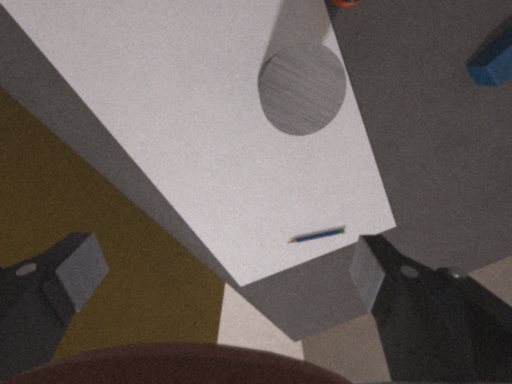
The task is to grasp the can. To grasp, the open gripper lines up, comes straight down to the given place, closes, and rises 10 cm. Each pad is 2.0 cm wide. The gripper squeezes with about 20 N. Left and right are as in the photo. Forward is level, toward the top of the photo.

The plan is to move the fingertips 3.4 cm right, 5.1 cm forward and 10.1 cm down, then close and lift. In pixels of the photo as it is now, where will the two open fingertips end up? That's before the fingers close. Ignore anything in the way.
(213, 93) and (362, 95)

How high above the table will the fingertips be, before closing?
11.5 cm

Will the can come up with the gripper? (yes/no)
yes

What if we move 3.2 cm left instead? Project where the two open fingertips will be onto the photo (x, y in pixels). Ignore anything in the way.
(23, 252) and (276, 254)

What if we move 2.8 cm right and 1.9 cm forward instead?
(160, 213) and (437, 215)

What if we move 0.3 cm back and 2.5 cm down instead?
(132, 221) and (334, 223)

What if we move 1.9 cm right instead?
(149, 252) and (400, 253)

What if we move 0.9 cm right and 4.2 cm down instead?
(161, 200) and (341, 201)

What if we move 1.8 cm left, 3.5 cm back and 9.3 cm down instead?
(159, 205) and (282, 206)

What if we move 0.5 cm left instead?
(90, 252) and (342, 253)

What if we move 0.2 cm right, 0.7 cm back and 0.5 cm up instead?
(104, 274) and (359, 276)
